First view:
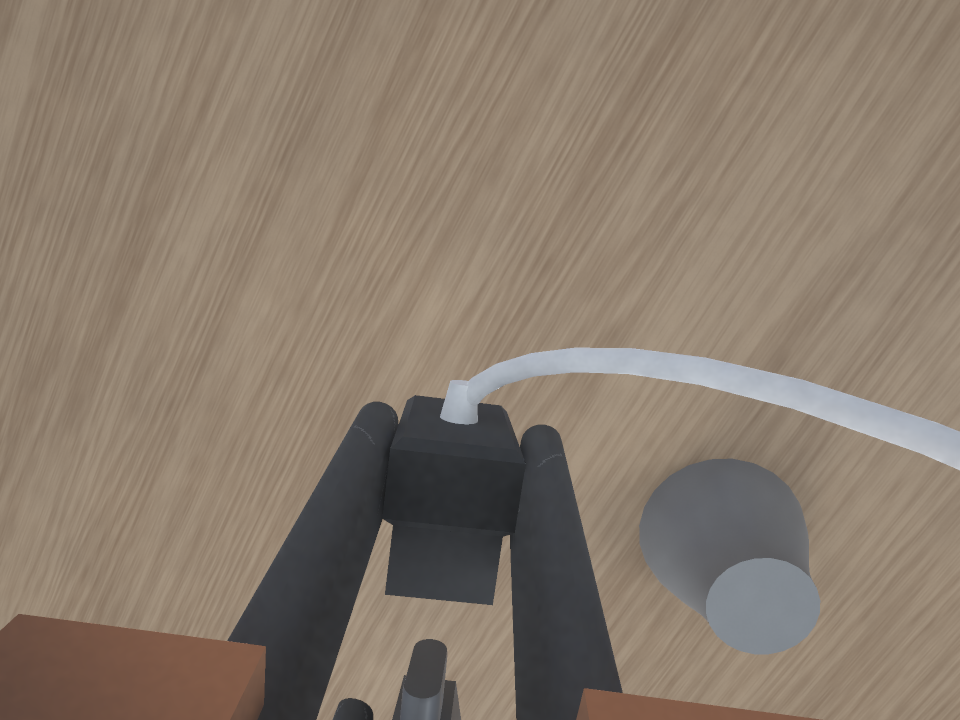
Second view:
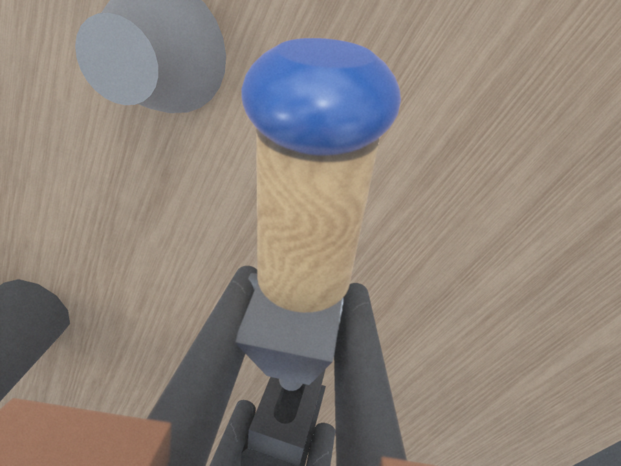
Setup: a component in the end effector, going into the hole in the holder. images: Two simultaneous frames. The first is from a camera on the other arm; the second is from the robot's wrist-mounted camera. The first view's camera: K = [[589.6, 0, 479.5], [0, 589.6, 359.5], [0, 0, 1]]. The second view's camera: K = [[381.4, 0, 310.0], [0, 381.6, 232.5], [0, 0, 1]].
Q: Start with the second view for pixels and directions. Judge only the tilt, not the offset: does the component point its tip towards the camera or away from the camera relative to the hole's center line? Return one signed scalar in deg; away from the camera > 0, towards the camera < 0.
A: 2
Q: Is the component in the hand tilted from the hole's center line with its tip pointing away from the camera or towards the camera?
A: away
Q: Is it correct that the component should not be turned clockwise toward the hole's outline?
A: No
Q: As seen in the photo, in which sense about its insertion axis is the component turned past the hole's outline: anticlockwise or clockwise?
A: anticlockwise
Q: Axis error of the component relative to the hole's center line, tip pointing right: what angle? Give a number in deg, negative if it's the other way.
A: 2
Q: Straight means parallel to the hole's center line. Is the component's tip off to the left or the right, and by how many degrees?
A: The right, 2°
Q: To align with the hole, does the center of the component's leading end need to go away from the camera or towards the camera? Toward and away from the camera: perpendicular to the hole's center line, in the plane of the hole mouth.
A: away
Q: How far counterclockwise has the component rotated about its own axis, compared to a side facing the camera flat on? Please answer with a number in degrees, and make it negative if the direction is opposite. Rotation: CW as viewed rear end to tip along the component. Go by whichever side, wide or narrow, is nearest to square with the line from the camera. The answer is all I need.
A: -7
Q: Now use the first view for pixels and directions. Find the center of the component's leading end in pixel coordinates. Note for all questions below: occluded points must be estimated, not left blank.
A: (426, 666)
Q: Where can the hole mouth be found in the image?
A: (441, 555)
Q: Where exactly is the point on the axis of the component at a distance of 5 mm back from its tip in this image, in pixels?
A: (424, 693)
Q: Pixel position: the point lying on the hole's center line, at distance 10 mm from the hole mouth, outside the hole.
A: (433, 610)
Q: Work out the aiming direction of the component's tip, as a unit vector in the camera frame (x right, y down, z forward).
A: [0.10, -0.99, -0.11]
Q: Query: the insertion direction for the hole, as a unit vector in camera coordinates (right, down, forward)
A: [0.13, -0.98, -0.15]
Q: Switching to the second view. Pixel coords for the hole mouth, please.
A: (290, 395)
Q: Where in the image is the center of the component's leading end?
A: (295, 362)
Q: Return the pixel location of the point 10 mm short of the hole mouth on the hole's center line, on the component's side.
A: (293, 376)
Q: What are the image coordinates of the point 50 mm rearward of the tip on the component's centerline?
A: (310, 210)
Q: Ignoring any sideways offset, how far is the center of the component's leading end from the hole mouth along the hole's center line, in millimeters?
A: 19 mm
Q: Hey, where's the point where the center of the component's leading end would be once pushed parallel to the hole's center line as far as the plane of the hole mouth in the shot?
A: (288, 401)
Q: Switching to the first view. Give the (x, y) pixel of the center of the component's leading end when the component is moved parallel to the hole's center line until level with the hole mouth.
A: (440, 561)
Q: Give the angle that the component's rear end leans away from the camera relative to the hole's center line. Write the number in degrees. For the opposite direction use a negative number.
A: -3
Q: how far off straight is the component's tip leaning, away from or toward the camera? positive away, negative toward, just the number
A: +3°
